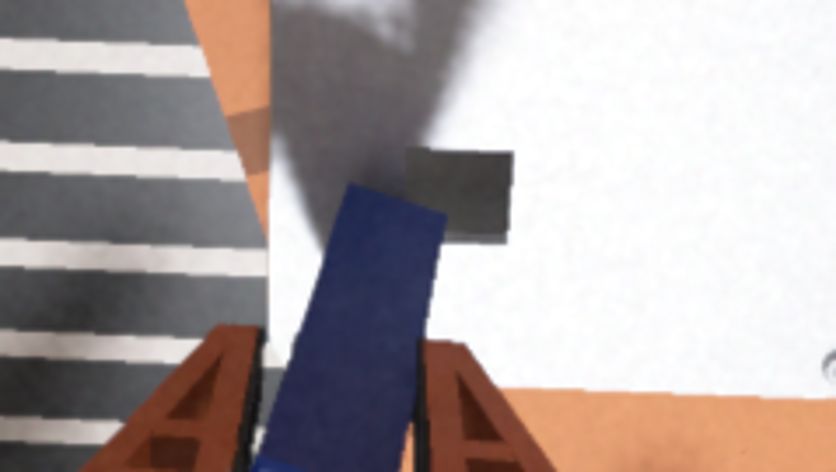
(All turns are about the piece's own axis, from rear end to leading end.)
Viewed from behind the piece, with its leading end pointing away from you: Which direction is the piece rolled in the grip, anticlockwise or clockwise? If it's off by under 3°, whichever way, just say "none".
Clockwise

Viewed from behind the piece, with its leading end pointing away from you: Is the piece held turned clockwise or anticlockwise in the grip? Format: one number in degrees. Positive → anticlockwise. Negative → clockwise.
-13

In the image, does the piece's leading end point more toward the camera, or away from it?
Away

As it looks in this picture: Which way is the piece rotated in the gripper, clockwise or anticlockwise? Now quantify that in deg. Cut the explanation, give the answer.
13° clockwise

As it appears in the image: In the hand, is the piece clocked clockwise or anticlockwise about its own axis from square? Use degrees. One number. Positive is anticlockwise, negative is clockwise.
-13
